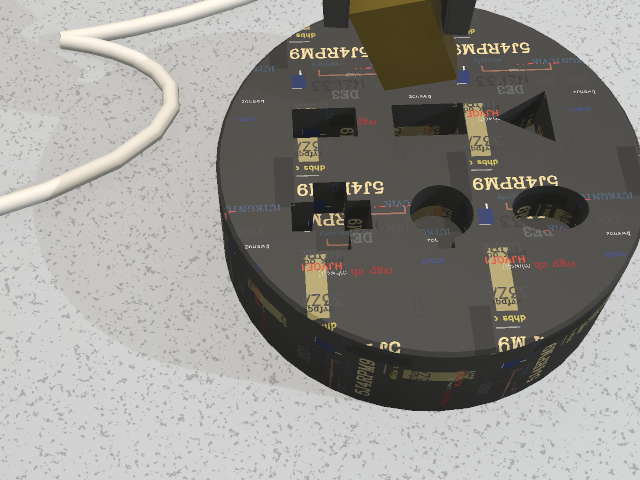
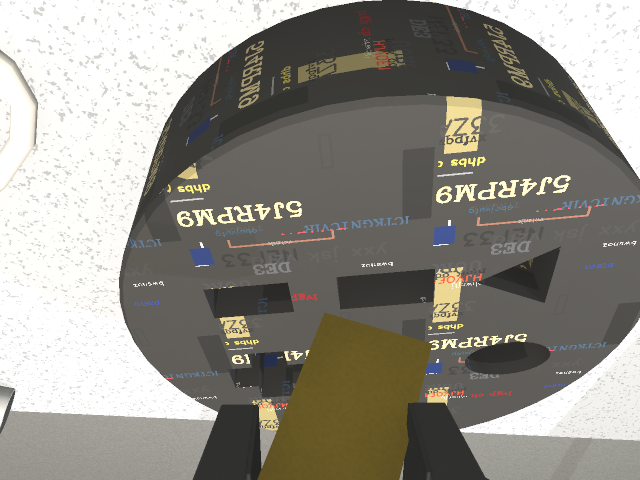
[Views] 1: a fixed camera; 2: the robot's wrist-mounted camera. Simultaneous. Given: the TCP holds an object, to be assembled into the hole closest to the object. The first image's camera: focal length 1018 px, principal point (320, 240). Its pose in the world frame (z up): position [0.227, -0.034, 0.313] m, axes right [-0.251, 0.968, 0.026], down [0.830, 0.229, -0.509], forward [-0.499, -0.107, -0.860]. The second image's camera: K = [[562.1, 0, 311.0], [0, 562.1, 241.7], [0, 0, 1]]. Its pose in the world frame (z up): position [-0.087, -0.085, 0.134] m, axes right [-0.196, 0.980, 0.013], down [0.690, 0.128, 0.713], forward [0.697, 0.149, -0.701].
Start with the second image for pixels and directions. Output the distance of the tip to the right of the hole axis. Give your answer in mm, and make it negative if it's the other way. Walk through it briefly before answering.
Tip at (374, 342), hole at (385, 289)
Gap along the axis ≈ 19.3 mm
Pushed straight in, it lands at (367, 276)
Its miss has a component of 16.5 px to the left
Scale that way ≈ 4.06 px/mm
Offset = 16.5 / 4.06 = 4.1 mm
Answer: -4.1
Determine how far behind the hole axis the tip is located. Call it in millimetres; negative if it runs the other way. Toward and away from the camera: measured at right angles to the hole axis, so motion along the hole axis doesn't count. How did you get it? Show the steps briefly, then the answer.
The second image: tip at (374, 342), hole at (385, 289)
The first image: tip at (420, 68), hole at (428, 119)
Let g be the gap along the axis, d the offset away from the second image's camera, and s the offset to the right in the second image
s ≈ -4.1 mm
In the second image it looks 11.2 mm out along the axis: 0.78 g + 0.63 d + 0.01 s = 11.2
In the first image it looks 15.2 mm out along the axis: 0.62 g - 0.75 d + 0.24 s = 15.2
Solving: g = 19.1 mm, d = -5.8 mm
Answer: -5.8
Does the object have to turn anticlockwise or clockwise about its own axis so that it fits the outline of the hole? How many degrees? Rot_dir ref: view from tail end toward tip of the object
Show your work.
Across its tip, its midline runs from (324, 327) to (427, 358)
Matched to the hole, that would run from (324, 331) to (428, 355)
So it's rolled about 7° clockwise
Answer: 7° anticlockwise
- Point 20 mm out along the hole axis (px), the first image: (436, 80)
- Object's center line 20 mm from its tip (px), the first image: (404, 30)
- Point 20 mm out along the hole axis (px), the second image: (395, 358)
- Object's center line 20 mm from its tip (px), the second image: (348, 426)
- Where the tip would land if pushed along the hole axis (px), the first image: (414, 106)
